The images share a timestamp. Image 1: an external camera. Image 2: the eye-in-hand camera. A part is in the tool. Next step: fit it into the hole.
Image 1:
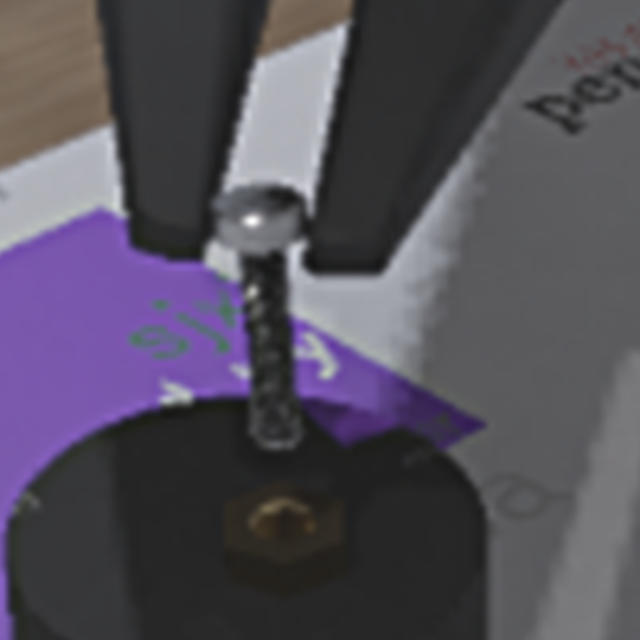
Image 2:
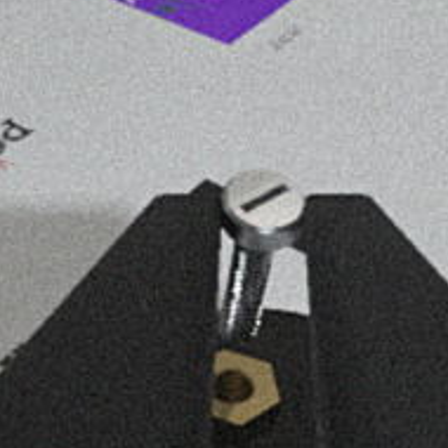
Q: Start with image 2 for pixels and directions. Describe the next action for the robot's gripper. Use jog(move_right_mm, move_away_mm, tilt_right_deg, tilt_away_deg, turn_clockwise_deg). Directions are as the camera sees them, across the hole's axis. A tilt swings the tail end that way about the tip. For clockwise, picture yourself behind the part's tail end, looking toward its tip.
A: jog(-0.1, -0.2, -5, 11, 0)
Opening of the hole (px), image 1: (283, 521)
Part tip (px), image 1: (278, 437)
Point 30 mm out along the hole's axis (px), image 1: (274, 274)
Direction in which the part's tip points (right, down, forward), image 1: [0.09, 0.91, 0.41]
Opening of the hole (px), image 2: (232, 386)
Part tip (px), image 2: (236, 329)
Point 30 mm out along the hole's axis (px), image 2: (243, 211)
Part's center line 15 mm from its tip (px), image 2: (252, 257)
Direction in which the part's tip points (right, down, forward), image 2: [-0.14, 0.64, 0.76]
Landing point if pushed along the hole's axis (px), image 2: (232, 385)
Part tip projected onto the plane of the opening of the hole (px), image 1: (281, 522)

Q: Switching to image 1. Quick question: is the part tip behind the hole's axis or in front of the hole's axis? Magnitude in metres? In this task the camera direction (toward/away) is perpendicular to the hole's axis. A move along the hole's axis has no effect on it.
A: 0.000 m
